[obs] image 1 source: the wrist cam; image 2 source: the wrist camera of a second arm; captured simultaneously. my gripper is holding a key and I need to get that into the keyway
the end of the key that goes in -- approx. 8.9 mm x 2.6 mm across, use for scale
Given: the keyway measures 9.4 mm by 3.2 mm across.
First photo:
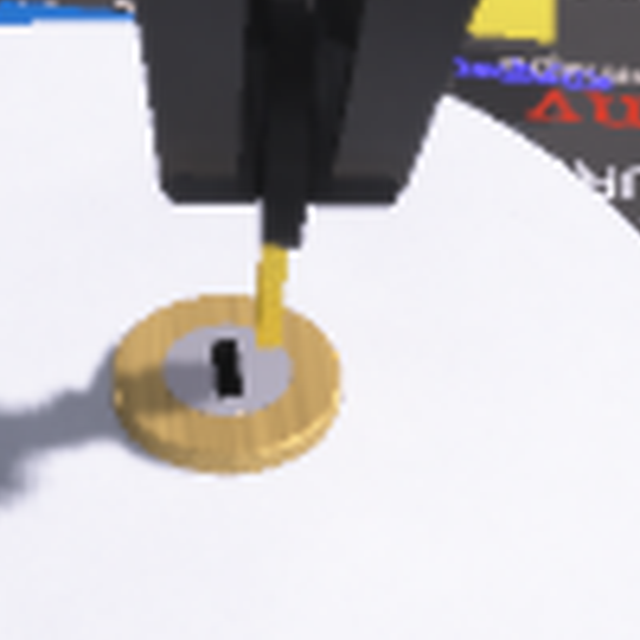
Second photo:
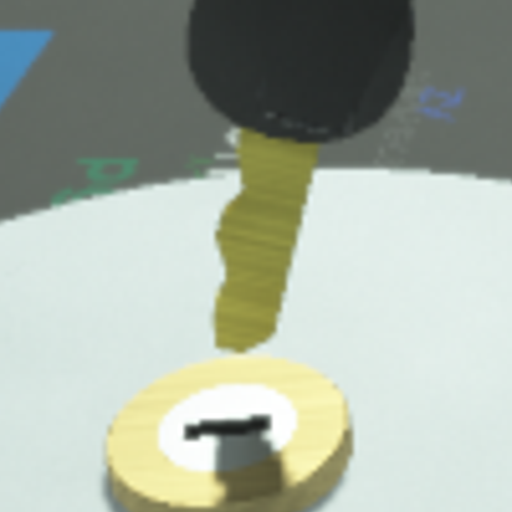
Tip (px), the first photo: x=266, y=325
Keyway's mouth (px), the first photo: x=227, y=369
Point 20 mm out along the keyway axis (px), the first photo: x=230, y=233
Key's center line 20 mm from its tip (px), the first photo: x=274, y=228
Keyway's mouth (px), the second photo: x=226, y=427
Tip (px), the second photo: x=229, y=344
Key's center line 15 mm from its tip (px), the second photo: x=256, y=230
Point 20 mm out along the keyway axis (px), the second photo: x=200, y=271
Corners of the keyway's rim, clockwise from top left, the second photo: x=184, y=423, x=270, y=413, x=270, y=431, x=182, y=441
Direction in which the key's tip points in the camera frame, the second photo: [-0.21, 0.88, 0.43]
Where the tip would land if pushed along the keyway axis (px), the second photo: x=239, y=403
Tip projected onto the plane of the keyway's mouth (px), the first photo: x=263, y=374
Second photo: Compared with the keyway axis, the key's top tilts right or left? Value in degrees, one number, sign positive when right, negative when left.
18
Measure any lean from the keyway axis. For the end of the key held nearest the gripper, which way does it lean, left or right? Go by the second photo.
right
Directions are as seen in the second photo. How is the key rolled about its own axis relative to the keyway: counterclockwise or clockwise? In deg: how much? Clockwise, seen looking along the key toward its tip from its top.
5 degrees clockwise
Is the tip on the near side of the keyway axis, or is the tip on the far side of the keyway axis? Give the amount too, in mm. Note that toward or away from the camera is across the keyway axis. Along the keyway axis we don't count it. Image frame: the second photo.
3.9 mm to the far side
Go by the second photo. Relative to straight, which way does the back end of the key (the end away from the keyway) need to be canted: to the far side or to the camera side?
Far side
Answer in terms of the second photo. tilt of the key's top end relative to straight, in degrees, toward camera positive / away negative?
+4°
